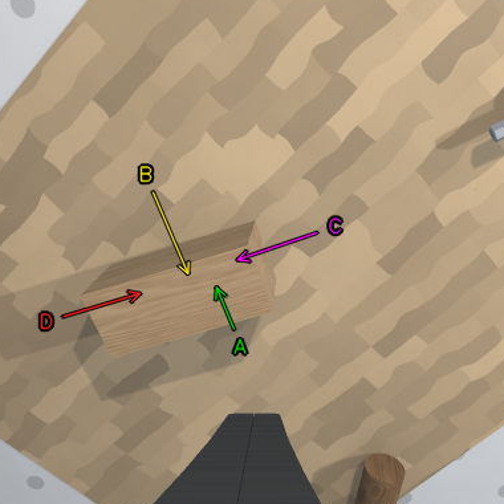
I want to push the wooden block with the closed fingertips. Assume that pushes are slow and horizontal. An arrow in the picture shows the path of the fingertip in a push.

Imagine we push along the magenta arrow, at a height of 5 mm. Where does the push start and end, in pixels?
From (317, 232) to (237, 259)

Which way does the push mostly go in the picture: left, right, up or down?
left

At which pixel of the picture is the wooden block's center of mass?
(186, 286)

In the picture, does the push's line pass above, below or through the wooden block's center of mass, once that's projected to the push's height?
Through it

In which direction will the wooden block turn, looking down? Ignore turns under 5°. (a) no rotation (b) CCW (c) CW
a
